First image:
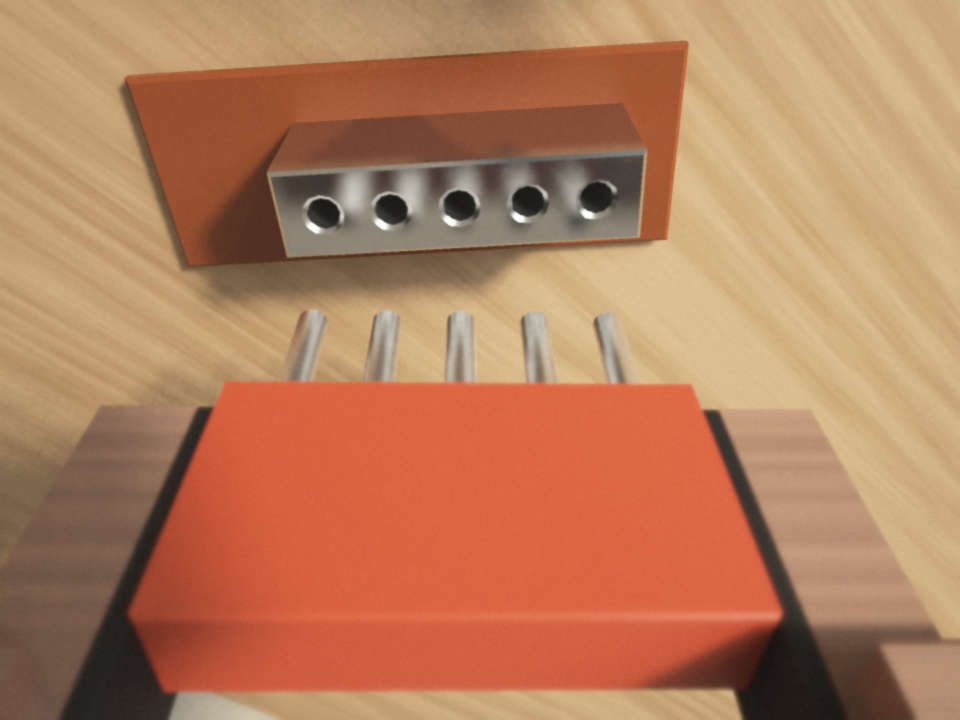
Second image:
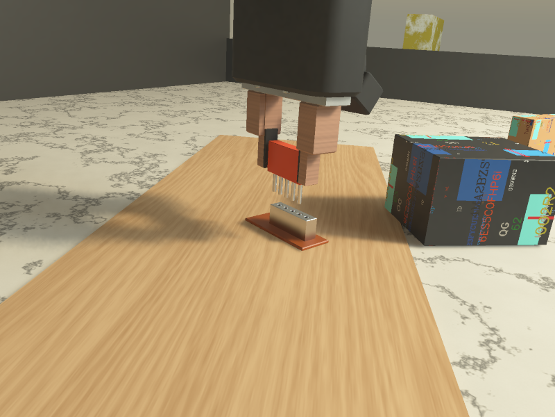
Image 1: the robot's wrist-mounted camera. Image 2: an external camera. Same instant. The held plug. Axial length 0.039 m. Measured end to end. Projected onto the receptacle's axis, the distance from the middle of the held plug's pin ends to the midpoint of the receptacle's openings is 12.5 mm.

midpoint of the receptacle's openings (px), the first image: (459, 207)
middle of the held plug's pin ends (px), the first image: (460, 322)
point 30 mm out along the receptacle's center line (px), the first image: (457, 363)
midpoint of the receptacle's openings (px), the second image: (292, 210)
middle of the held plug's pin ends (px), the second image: (286, 197)
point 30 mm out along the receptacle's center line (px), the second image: (295, 173)
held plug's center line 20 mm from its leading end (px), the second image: (287, 171)
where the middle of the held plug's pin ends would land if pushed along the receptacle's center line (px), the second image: (285, 212)
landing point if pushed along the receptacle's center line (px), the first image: (461, 265)

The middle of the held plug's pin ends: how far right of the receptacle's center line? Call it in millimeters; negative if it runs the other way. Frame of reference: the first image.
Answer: 0

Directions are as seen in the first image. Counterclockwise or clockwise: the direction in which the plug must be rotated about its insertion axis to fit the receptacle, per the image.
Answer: counterclockwise

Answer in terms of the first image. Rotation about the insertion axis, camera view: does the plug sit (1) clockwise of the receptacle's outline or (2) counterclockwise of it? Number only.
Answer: 1

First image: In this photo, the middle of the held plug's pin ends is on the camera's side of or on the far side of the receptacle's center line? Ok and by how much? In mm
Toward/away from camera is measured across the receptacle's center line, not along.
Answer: 8 mm to the far side

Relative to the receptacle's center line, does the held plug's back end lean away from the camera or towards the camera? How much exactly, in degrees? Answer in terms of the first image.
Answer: 0°

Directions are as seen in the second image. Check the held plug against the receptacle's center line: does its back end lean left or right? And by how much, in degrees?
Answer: 0°

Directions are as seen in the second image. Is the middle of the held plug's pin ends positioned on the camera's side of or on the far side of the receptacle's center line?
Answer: camera's side

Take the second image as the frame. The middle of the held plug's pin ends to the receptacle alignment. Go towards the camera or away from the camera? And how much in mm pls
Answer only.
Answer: 5 mm away
